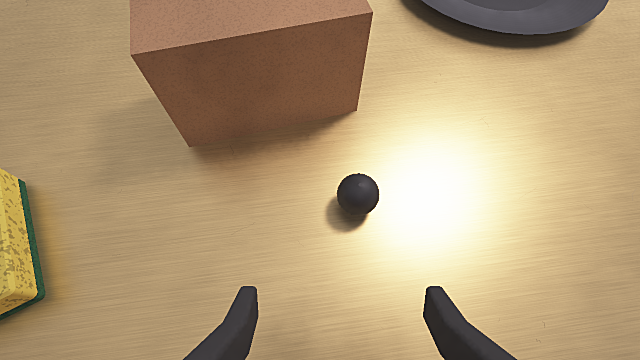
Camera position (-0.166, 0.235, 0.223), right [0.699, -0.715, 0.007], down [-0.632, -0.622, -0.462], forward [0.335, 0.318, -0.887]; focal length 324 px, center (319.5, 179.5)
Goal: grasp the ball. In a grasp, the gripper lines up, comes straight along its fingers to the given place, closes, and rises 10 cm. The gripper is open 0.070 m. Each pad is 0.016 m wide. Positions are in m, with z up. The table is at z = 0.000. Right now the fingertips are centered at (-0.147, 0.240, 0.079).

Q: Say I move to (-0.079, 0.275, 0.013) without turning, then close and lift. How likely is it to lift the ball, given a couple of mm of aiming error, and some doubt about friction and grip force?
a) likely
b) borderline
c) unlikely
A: a
